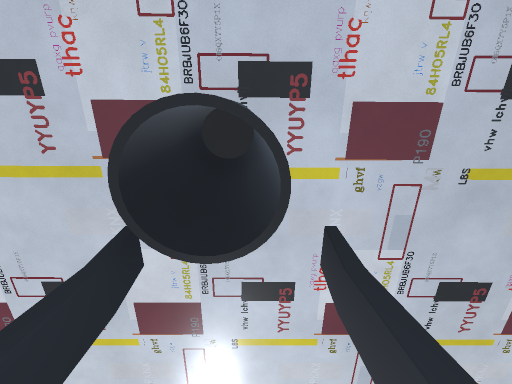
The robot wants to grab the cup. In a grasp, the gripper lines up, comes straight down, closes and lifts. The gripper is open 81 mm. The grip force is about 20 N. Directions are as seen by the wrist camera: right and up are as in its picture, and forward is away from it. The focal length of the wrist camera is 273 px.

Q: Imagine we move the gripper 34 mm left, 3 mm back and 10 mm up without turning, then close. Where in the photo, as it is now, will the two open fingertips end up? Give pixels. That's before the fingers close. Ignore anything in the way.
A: (59, 224) and (246, 224)

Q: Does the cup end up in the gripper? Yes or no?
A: No

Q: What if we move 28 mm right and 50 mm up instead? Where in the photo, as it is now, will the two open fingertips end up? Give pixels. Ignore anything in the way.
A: (203, 134) and (384, 134)

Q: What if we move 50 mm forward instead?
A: (174, 230) and (302, 230)

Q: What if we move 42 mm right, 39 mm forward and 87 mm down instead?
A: (239, 381) and (376, 381)

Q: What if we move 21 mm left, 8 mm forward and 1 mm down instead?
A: (104, 244) and (275, 244)

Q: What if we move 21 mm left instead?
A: (93, 246) and (275, 246)

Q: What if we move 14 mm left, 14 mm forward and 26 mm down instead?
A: (125, 293) and (287, 292)

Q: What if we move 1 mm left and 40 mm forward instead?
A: (168, 233) and (304, 233)
